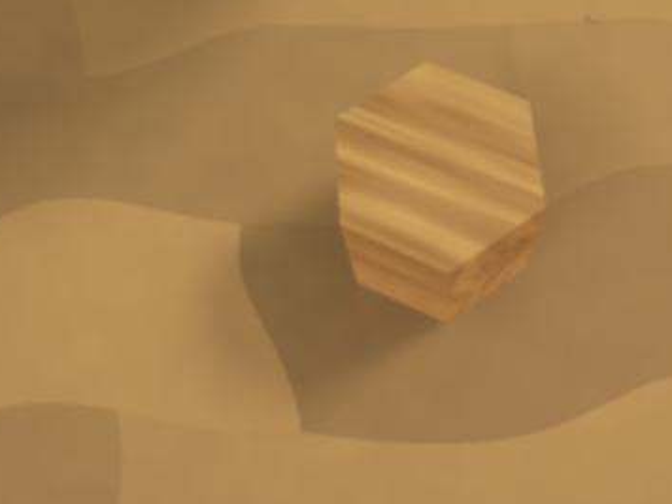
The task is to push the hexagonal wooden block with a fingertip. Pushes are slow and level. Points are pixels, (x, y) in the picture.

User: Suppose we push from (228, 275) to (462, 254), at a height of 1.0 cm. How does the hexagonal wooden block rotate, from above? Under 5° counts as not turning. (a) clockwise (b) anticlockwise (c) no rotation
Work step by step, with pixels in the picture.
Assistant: In the picture, it goes mostly right.
The center of mass is at (437, 198). Projected to the push's height, it's at (436, 213).
The push's line passes below the center of mass.
Pushing right, below the center of mass, turns it counterclockwise.
Answer: b
